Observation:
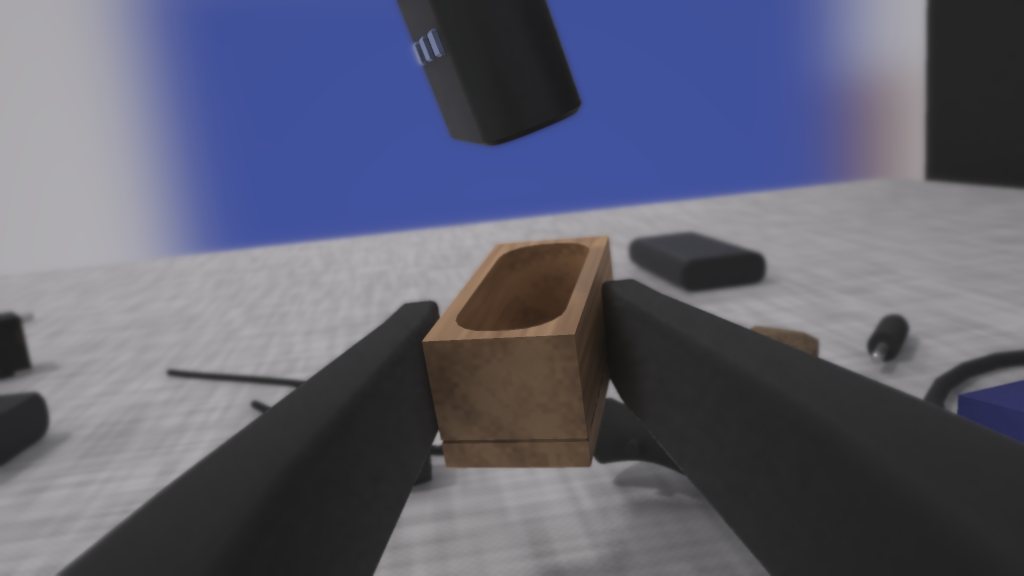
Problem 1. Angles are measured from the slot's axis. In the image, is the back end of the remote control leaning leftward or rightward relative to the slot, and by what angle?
Leftward, 13°

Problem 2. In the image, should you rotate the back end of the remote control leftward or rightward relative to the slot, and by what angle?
Rightward, 13°

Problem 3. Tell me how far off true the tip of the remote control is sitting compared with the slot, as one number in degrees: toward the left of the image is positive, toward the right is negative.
-13°

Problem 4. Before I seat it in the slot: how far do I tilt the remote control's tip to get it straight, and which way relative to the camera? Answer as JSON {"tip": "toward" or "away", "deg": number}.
{"tip": "away", "deg": 2}

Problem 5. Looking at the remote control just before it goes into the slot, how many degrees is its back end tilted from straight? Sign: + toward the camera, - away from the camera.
-2°

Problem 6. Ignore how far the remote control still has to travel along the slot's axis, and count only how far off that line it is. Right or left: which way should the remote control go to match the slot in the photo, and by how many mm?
Left, 0.7 mm

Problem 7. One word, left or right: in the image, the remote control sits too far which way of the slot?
right

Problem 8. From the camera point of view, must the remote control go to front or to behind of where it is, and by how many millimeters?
To behind, 2.4 mm
